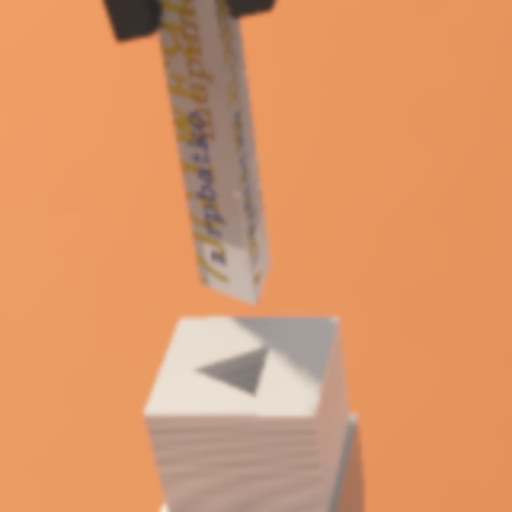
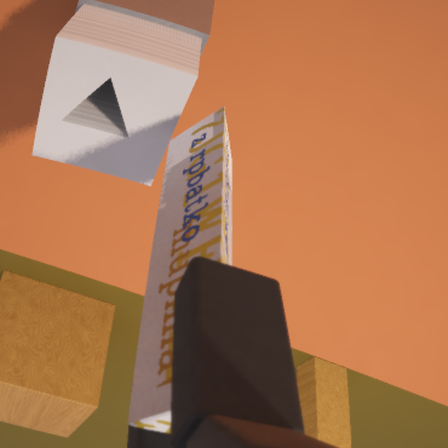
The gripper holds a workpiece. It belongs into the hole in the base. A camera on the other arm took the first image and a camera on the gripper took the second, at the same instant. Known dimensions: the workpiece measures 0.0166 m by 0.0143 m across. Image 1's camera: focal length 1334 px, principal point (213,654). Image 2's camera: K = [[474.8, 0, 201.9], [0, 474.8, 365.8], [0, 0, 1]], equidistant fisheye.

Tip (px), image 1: (242,285)
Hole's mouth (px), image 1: (239,369)
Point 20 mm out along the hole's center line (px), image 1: (225,287)
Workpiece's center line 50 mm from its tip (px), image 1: (210,62)
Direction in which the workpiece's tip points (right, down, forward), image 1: [0.14, 0.66, 0.74]
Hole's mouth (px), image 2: (99,112)
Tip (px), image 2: (208,136)
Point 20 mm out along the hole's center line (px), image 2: (82,156)
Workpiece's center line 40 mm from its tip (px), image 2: (201,251)
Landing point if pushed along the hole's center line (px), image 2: (208,130)
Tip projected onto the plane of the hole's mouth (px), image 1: (244,296)
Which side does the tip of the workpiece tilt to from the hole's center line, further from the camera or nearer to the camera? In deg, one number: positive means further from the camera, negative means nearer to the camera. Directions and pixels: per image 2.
-1
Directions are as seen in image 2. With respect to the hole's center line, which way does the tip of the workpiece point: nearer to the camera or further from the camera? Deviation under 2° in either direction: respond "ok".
ok
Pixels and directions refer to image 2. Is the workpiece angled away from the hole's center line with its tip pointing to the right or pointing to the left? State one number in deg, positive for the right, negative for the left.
0
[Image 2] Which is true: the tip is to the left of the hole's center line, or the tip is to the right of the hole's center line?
Right
